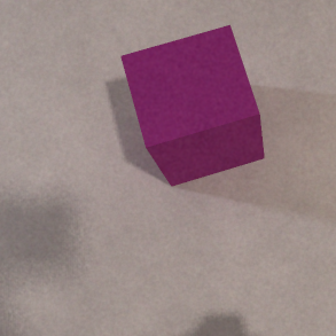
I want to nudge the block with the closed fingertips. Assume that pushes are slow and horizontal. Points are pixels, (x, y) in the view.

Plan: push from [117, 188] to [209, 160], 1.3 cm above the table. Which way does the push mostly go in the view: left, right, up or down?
right

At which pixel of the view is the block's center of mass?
[198, 111]

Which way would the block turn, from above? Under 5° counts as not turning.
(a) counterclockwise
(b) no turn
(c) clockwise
a
